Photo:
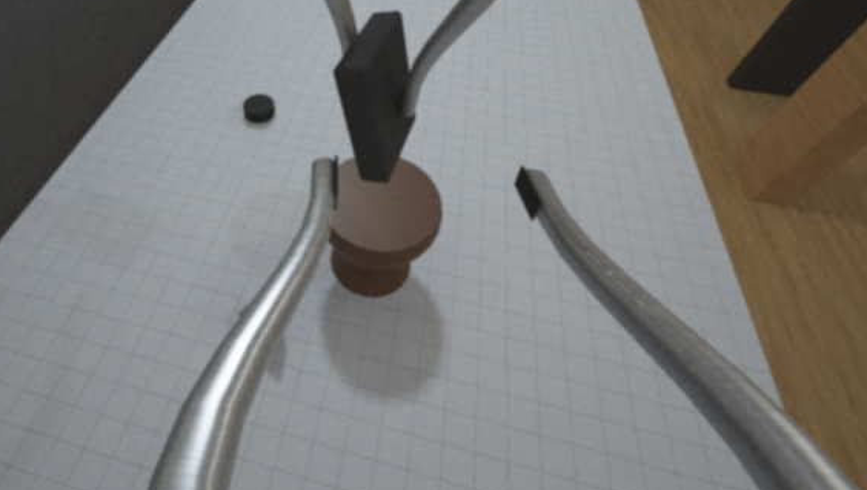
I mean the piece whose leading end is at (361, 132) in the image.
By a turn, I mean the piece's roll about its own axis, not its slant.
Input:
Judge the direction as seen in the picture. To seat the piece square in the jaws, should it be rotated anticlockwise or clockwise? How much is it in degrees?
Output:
Clockwise, 19°
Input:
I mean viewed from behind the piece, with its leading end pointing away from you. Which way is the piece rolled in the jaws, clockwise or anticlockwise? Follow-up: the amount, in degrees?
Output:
Clockwise, 19°
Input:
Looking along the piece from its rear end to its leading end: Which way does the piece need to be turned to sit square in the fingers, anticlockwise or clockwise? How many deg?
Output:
Anticlockwise, 19°
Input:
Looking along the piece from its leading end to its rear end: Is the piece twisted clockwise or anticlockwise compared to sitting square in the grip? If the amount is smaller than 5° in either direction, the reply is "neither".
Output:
Anticlockwise
